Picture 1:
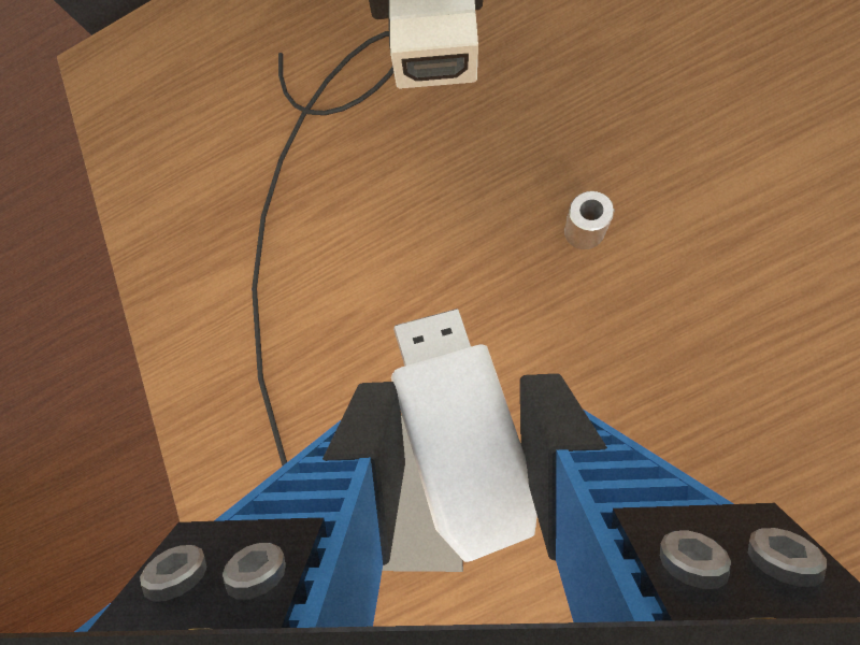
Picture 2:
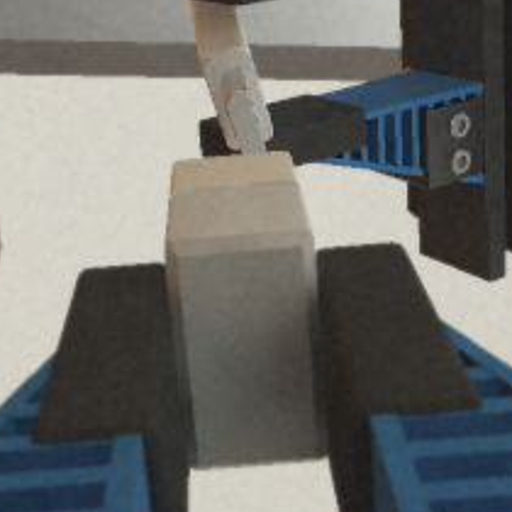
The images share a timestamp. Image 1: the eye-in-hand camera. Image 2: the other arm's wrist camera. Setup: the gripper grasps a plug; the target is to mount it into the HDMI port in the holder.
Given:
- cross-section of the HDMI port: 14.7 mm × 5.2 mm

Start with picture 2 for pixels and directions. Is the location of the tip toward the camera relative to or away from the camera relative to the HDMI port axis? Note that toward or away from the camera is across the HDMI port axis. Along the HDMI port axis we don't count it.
Away

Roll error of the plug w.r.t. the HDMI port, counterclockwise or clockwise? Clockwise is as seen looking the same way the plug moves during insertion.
Clockwise

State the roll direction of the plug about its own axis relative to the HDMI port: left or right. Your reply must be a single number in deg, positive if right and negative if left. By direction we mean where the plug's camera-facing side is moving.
-12

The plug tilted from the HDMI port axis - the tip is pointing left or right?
Right

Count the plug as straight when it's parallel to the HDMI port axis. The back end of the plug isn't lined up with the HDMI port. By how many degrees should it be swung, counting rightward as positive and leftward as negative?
+4°

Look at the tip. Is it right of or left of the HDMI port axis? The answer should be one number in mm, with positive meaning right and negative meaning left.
2.8

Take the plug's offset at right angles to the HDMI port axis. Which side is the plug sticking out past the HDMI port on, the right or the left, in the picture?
right

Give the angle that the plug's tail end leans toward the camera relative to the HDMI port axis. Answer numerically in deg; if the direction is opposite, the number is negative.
15

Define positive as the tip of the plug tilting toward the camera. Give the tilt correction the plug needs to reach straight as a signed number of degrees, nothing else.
15
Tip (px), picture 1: (425, 319)
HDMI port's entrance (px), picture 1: (435, 68)
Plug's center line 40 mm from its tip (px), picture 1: (486, 510)
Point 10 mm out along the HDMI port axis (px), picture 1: (437, 99)
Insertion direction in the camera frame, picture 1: [-0.04, -0.96, 0.27]
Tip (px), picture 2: (245, 126)
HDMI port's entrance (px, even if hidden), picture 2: (239, 252)
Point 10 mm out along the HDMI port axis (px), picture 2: (236, 219)
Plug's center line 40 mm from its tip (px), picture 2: (219, 30)
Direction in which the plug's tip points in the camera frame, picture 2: [0.09, 0.51, -0.86]
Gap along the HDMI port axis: 68.7 mm
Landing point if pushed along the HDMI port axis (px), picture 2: (270, 292)
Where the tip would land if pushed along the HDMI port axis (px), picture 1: (415, 60)

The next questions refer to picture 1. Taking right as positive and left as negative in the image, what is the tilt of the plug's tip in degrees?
-15°

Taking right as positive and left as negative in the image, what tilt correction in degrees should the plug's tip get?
15°
